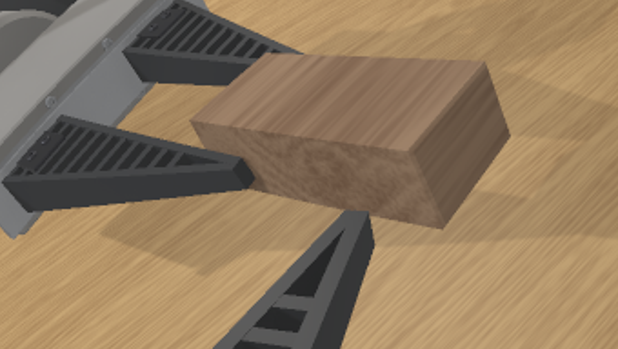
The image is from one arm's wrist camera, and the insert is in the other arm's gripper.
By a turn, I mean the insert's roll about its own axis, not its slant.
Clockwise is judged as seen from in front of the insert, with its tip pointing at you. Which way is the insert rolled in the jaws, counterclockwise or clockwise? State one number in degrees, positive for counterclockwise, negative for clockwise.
-7

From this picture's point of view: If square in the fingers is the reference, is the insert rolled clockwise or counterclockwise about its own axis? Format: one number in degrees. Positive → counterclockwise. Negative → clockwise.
-7

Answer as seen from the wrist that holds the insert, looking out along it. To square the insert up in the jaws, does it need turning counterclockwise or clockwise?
clockwise

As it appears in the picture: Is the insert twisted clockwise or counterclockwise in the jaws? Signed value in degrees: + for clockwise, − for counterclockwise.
7
